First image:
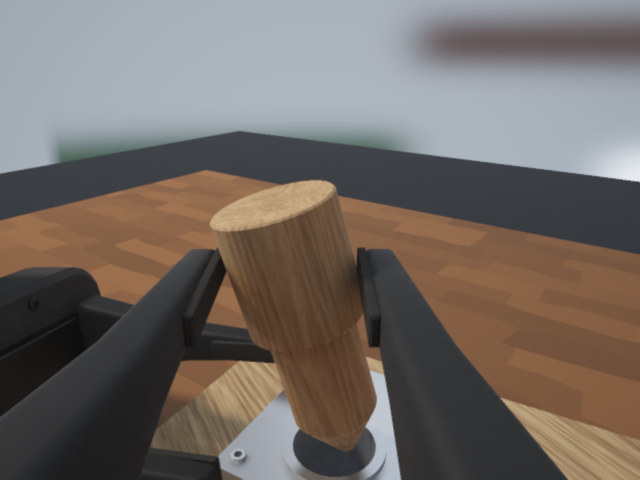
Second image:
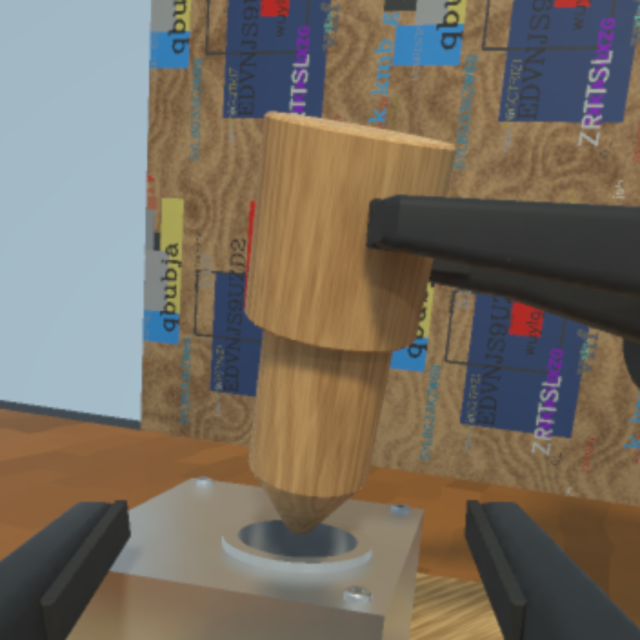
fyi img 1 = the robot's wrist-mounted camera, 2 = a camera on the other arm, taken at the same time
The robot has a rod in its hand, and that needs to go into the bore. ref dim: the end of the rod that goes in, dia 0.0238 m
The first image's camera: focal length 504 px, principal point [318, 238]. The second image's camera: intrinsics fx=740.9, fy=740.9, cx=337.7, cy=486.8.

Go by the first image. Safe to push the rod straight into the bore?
Not yet. Swing the rod's back end 15° right, pivoting on its leading end. Shift the rod 4 mm left and 1 mm farther from the camera. Then guide it straight in.
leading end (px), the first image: [347, 444]
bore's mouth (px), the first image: [334, 444]
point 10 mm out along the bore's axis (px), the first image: [334, 416]
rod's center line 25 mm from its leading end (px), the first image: [325, 374]
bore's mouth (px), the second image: [298, 537]
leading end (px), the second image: [299, 527]
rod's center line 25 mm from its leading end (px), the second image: [316, 417]
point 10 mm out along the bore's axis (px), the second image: [301, 489]
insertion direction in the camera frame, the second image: [-0.09, 0.97, 0.24]
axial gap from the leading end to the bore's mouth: 1 mm
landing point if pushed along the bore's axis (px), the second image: [298, 531]
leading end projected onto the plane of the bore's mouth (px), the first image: [347, 446]
